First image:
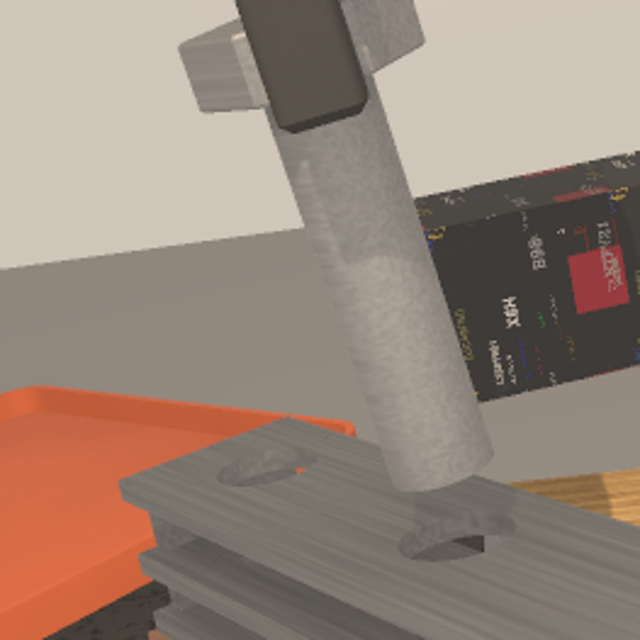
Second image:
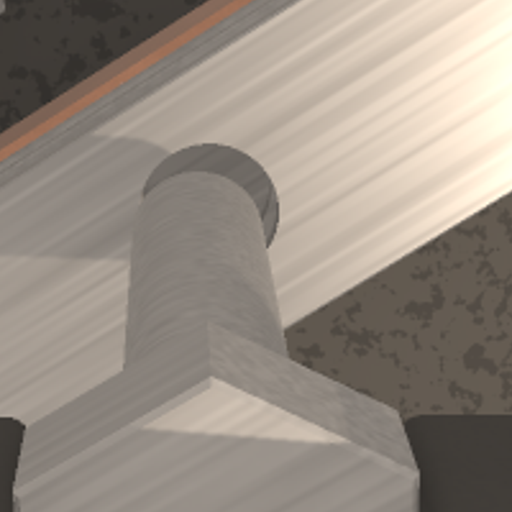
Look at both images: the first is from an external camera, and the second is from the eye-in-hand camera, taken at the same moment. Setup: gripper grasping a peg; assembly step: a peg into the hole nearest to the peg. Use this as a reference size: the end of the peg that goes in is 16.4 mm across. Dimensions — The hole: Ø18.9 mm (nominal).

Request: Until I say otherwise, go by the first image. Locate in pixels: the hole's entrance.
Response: (457, 535)
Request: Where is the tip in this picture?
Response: (443, 467)
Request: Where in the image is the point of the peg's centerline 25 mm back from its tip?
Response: (394, 319)
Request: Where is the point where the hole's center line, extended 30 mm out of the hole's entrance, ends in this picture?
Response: (420, 354)
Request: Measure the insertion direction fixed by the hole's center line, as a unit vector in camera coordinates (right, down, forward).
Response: [0.17, 0.94, 0.31]
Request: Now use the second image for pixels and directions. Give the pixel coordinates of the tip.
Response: (197, 233)
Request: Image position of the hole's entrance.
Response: (208, 212)
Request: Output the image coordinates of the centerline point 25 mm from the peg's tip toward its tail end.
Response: (202, 316)
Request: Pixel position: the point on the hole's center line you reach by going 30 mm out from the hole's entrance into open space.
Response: (214, 275)
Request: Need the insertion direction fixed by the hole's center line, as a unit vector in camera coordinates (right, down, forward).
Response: [0.00, -0.19, 0.98]
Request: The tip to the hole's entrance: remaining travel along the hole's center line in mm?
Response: 11 mm
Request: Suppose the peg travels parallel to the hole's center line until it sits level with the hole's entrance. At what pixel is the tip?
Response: (196, 213)
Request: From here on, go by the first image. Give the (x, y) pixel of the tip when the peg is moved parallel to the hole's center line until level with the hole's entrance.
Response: (456, 531)
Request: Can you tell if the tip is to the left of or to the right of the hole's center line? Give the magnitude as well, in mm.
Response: 0 mm
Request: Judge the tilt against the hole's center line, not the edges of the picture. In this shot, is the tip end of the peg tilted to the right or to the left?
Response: It's tilted to the right.
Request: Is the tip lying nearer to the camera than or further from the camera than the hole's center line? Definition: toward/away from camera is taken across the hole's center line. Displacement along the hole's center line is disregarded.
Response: Further
